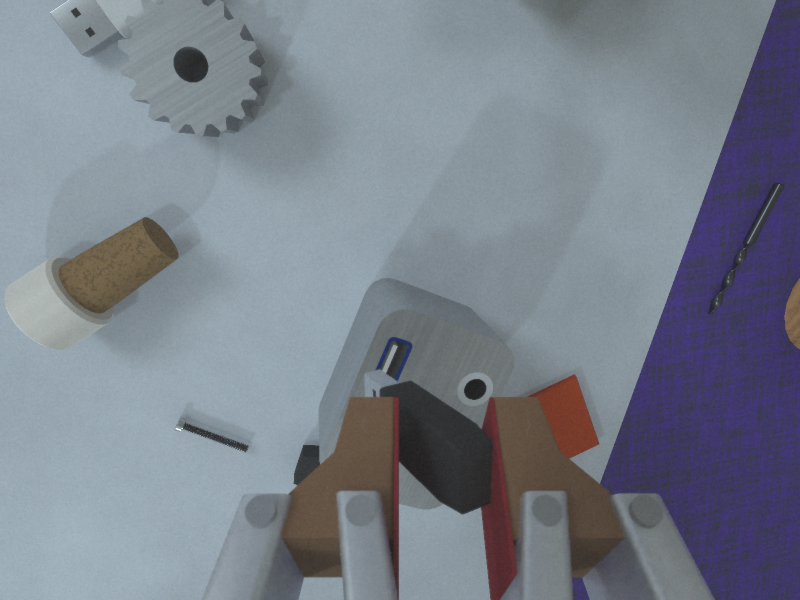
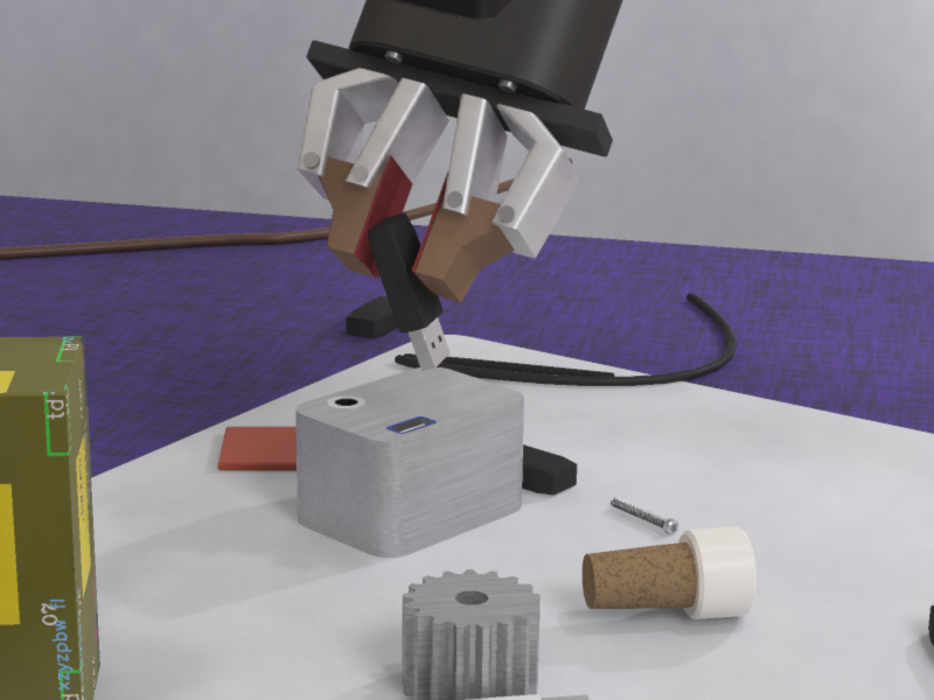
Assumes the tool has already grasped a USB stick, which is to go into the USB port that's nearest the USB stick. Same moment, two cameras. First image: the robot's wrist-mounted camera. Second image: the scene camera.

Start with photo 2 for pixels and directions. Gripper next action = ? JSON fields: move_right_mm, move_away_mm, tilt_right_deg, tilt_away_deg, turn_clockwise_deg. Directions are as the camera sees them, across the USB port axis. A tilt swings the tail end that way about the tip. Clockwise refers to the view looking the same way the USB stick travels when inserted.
{"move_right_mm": -6.9, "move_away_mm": 4.0, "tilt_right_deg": 19, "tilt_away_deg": -4, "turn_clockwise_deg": 23}
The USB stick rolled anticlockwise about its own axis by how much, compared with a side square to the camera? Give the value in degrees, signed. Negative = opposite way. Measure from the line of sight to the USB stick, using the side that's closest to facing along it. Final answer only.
-27
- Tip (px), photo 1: (373, 393)
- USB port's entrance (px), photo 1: (392, 362)
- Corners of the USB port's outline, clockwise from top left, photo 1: (392, 340), (409, 345), (392, 384), (375, 378)
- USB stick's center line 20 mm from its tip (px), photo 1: (413, 426)
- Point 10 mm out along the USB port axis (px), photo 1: (397, 377)
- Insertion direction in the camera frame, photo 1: [-0.16, -0.29, 0.94]
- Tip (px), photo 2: (436, 362)
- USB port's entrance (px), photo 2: (411, 425)
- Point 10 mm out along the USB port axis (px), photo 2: (411, 391)
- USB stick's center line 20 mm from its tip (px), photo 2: (413, 296)
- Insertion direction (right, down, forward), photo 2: [-0.01, 0.95, 0.30]
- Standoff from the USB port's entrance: 20.2 mm
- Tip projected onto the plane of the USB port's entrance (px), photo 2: (435, 430)
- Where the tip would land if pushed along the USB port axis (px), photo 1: (364, 360)
